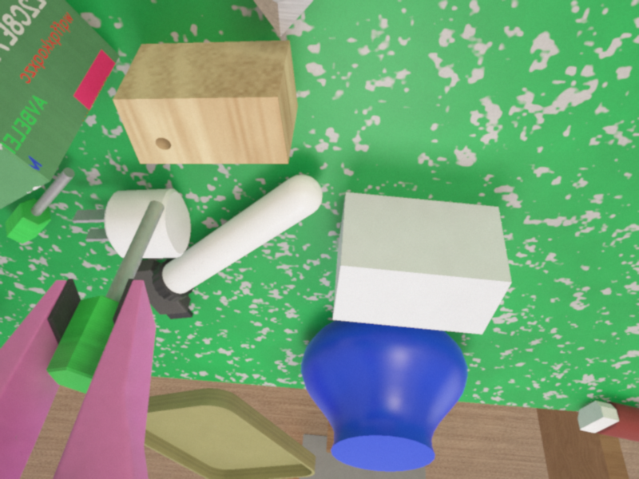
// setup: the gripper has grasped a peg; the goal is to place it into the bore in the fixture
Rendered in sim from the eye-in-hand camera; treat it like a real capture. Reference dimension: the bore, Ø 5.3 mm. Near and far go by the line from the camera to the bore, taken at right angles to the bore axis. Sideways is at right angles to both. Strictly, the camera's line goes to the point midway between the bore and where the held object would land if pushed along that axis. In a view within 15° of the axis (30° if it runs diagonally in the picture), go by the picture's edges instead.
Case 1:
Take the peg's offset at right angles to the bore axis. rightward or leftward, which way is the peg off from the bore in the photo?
rightward
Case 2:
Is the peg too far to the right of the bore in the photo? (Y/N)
Y
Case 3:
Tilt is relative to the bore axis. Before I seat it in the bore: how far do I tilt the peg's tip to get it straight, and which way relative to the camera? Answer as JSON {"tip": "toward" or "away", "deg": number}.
{"tip": "away", "deg": 4}
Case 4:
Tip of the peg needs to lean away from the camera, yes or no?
Yes
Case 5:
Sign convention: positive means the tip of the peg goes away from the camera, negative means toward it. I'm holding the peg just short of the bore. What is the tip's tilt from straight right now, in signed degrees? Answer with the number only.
-4
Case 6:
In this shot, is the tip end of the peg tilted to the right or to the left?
It's tilted to the right.
